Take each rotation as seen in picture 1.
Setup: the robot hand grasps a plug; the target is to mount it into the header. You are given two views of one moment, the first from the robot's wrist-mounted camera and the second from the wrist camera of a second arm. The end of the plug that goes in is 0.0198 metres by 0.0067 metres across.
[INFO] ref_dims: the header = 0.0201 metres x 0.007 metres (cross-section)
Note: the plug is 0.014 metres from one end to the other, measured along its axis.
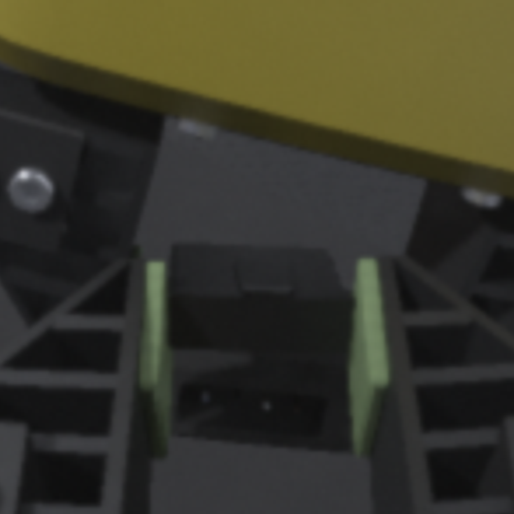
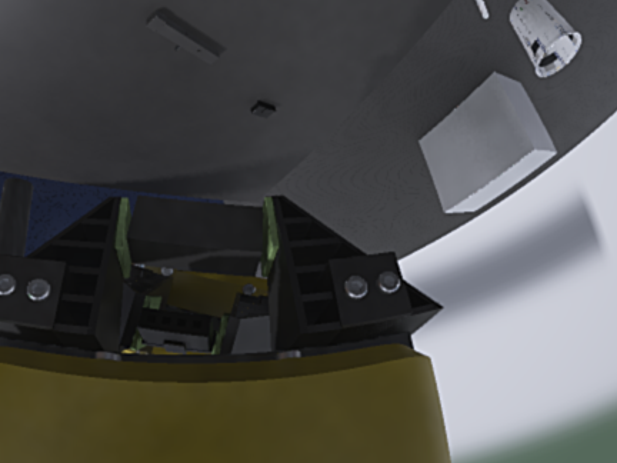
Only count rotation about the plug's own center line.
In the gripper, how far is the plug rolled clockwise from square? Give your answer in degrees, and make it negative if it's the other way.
6
